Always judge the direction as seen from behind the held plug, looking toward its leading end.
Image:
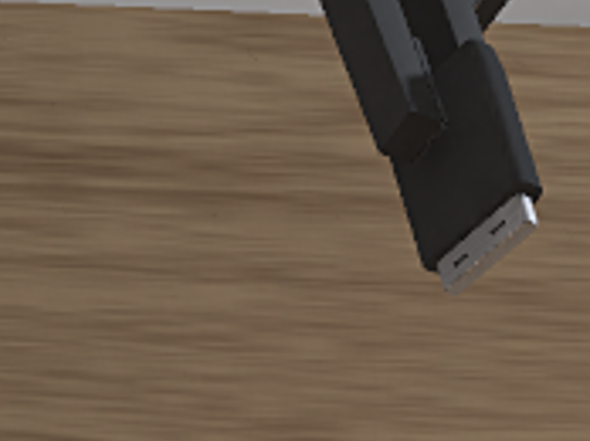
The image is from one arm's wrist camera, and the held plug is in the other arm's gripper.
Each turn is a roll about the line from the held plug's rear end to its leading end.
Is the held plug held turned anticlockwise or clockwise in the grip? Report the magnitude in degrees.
Anticlockwise, 5°

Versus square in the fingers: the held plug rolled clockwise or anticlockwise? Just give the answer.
Anticlockwise
